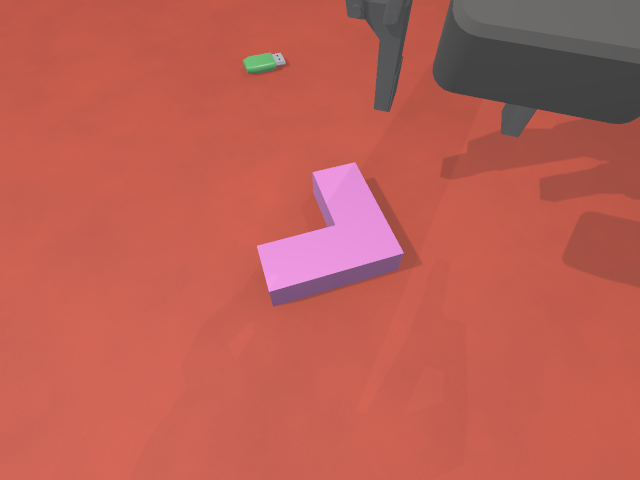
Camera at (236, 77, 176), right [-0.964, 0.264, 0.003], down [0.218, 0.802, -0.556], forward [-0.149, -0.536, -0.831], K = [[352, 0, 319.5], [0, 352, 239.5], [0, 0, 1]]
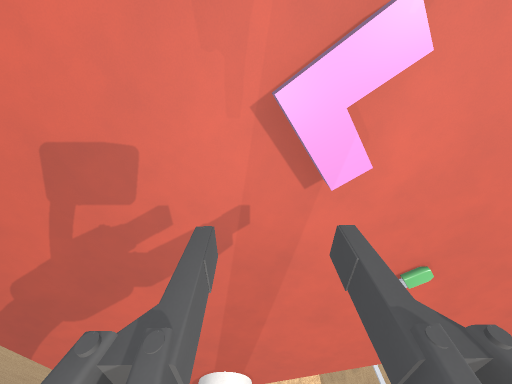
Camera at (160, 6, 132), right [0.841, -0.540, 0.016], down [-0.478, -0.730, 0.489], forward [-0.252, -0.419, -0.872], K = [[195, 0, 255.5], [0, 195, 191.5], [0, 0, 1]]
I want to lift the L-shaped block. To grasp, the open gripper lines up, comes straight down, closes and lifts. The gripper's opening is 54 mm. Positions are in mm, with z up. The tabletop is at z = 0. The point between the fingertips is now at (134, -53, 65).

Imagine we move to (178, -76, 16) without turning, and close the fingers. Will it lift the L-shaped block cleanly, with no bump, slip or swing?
No.

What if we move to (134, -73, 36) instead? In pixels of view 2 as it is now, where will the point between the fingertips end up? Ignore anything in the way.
(286, 229)
